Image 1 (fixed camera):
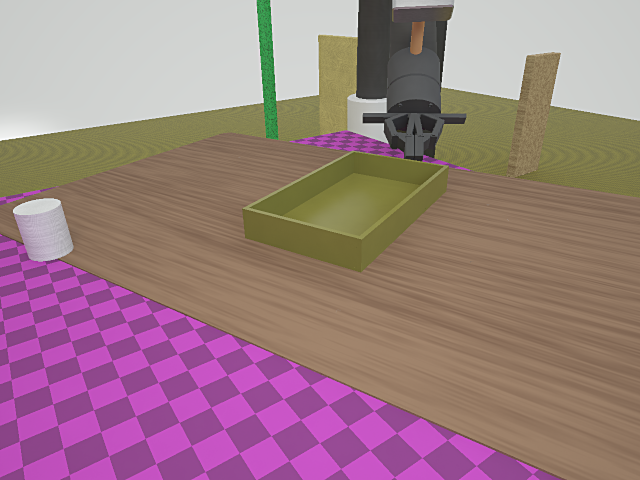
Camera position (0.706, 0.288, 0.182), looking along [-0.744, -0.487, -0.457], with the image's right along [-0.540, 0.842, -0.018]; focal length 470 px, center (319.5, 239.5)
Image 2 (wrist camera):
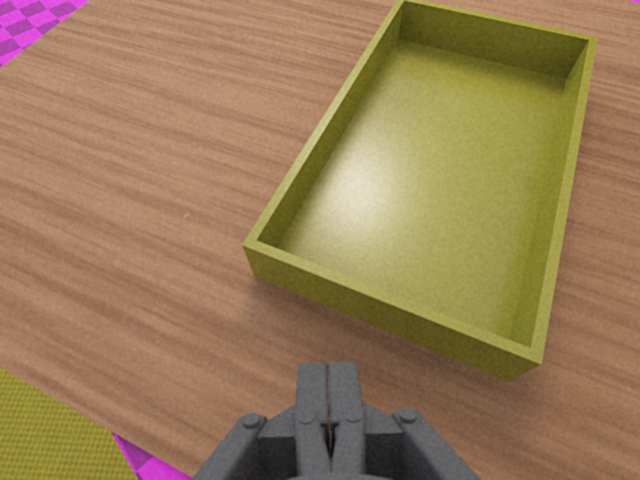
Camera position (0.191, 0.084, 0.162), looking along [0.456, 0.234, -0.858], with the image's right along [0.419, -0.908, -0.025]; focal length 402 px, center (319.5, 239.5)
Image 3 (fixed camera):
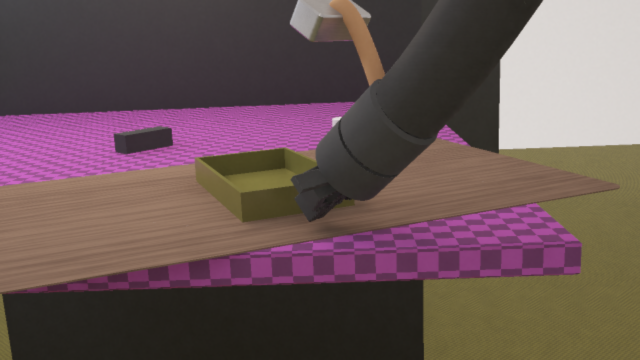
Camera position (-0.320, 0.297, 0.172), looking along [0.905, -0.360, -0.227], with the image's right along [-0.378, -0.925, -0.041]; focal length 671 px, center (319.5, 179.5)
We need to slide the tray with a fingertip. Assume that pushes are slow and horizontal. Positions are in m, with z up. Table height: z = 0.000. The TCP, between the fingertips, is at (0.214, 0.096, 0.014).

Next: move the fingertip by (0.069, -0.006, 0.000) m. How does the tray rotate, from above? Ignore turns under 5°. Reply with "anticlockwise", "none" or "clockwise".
none

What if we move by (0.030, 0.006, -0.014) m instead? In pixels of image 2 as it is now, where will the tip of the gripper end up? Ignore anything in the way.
(345, 324)

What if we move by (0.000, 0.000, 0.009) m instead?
(328, 388)
